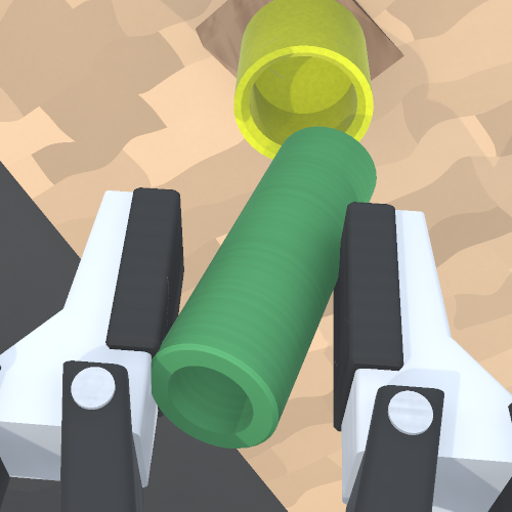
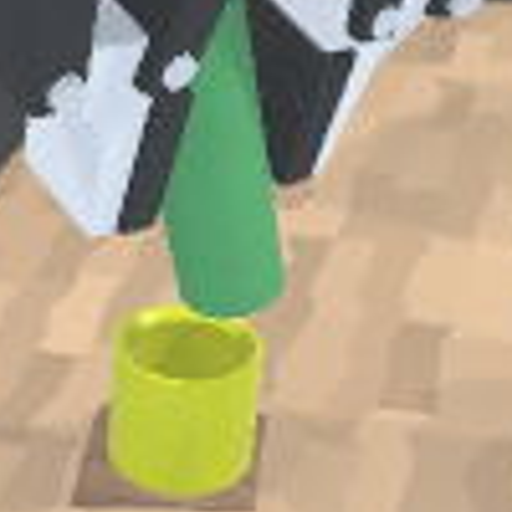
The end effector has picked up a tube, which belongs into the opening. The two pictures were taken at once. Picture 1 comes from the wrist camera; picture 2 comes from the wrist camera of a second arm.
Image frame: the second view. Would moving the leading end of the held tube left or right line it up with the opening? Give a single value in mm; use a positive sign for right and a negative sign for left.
-5.6

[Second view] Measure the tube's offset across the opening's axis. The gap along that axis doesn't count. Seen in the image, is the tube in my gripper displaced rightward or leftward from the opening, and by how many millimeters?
Rightward, 5.6 mm

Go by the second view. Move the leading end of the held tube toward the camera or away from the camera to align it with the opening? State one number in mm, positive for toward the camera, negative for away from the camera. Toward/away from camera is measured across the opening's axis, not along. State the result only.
-0.6

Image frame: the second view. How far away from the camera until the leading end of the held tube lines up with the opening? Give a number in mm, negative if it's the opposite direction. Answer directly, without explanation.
0.6

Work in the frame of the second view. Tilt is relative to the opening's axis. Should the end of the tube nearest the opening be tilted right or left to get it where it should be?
left

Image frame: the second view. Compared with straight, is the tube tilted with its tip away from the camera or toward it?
It's tilted with its tip away from the camera.

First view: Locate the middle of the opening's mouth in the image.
(303, 108)

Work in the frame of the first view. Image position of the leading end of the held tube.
(326, 171)

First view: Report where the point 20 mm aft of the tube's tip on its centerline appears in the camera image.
(286, 249)

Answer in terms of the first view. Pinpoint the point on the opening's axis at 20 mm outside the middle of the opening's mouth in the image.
(302, 179)

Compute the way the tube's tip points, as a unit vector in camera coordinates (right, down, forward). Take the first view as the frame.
[0.36, -0.50, 0.79]

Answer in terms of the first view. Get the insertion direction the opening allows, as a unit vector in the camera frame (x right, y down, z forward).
[0.07, -0.54, 0.84]

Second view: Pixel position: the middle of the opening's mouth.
(188, 343)

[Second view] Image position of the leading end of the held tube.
(231, 282)

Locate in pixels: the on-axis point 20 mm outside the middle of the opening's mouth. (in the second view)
(197, 225)

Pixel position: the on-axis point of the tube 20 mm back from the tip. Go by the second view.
(211, 172)

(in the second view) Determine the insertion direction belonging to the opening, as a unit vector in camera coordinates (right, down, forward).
[-0.09, 0.80, 0.60]

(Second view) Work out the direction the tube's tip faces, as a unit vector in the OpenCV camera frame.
[0.13, 0.67, 0.73]

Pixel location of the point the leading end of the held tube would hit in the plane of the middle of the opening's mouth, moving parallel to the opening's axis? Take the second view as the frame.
(225, 348)

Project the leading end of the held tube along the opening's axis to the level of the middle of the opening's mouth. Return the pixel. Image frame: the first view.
(324, 131)
